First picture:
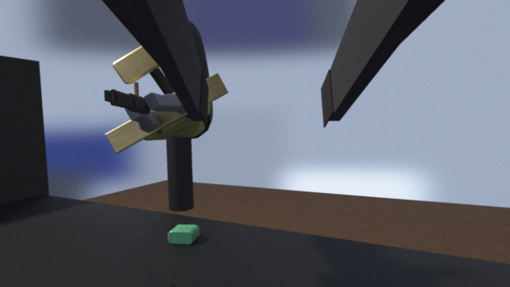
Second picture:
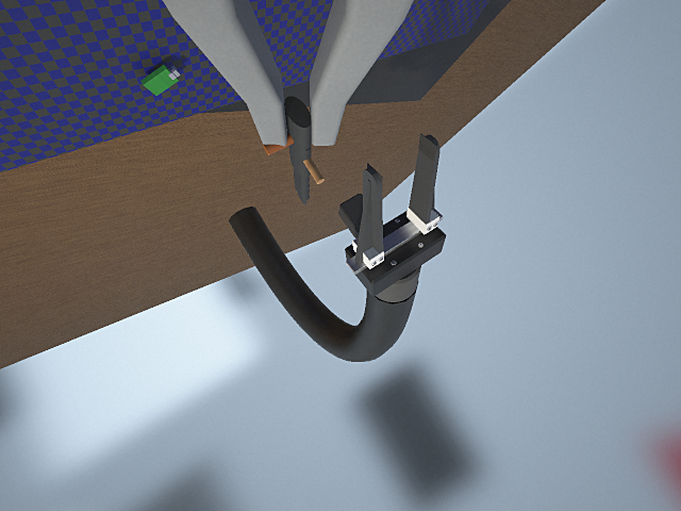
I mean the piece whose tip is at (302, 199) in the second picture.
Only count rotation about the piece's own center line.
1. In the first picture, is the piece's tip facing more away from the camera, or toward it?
toward
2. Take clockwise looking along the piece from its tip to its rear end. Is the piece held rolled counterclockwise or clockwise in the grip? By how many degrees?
clockwise, 27°
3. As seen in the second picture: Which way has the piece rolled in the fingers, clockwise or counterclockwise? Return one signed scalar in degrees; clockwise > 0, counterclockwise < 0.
-27
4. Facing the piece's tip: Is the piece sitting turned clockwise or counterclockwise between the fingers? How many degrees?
clockwise, 27°
